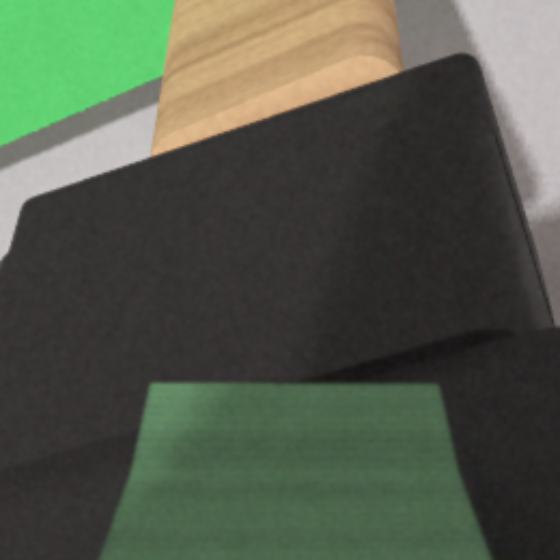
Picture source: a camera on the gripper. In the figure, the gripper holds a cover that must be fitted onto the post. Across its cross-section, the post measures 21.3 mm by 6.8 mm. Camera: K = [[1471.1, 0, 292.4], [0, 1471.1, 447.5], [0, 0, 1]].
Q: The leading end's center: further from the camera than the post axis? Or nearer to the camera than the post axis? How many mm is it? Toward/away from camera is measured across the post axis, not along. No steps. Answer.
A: nearer, 1.4 mm
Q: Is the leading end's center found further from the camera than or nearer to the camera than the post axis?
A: nearer
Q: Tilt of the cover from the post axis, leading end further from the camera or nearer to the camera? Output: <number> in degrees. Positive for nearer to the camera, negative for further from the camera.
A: 0.0
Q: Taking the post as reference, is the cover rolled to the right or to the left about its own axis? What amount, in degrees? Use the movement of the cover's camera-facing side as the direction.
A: right, 4.2 degrees
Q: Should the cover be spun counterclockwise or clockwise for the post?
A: Counterclockwise
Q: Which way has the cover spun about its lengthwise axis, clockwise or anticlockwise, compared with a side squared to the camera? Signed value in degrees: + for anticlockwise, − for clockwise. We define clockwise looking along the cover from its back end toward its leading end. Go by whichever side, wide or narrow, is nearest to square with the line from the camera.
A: +21.0
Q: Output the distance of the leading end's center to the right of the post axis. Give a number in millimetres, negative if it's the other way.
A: +0.6
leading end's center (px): (282, 235)
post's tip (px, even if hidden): (275, 144)
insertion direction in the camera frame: [0.00, -0.63, 0.78]
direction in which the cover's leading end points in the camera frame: [0.00, -0.63, 0.78]
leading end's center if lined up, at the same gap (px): (273, 252)
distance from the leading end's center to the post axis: 1.5 mm
